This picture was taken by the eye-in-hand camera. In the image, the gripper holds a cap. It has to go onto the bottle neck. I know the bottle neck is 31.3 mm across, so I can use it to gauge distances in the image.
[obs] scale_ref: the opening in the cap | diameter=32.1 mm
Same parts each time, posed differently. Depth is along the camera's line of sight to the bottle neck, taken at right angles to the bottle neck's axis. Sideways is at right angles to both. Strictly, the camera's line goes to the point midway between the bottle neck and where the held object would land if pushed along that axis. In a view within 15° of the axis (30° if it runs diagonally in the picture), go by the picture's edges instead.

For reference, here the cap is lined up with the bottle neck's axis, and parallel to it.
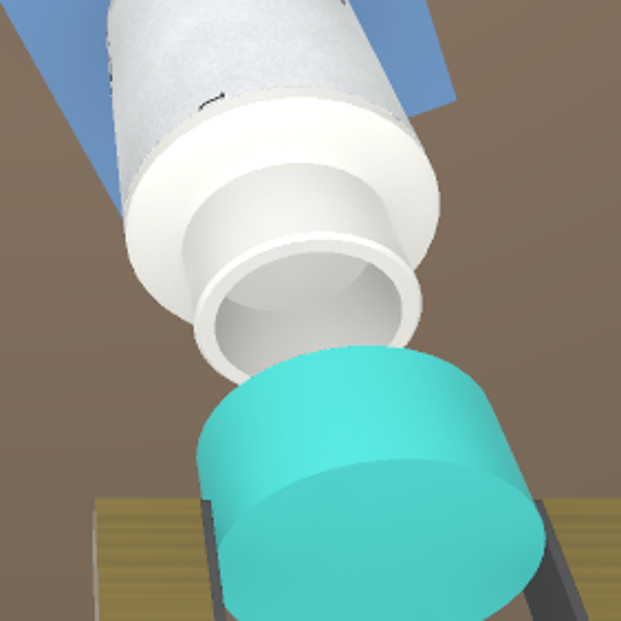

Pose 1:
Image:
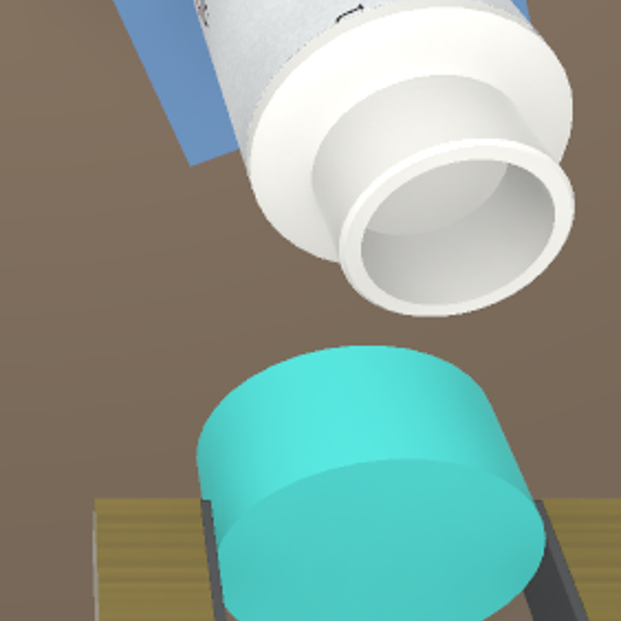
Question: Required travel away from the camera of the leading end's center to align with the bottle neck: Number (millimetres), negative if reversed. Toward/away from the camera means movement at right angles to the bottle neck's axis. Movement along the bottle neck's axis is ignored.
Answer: -2.7
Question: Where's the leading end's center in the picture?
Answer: [343, 446]

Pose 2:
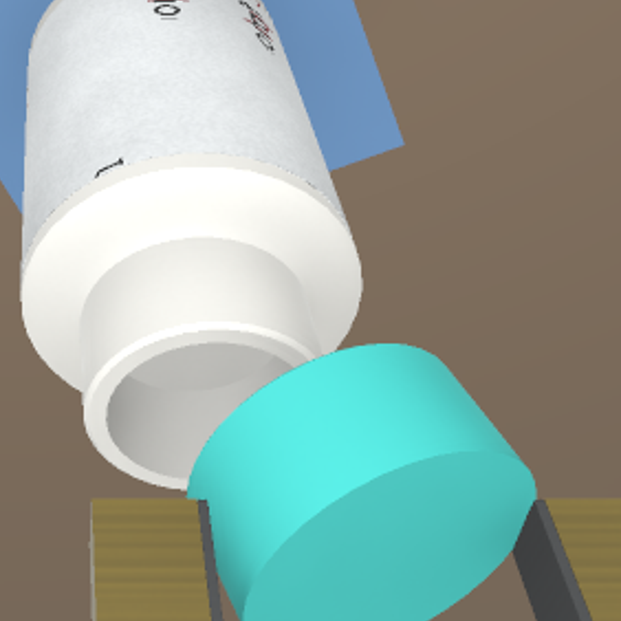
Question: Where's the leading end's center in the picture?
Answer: [322, 449]

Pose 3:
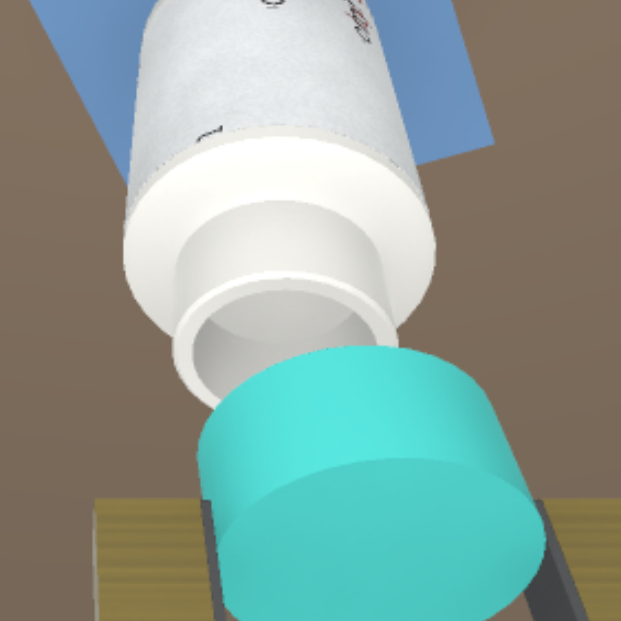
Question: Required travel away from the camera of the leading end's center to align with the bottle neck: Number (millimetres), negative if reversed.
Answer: 5.2
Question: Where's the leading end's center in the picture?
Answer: [344, 447]
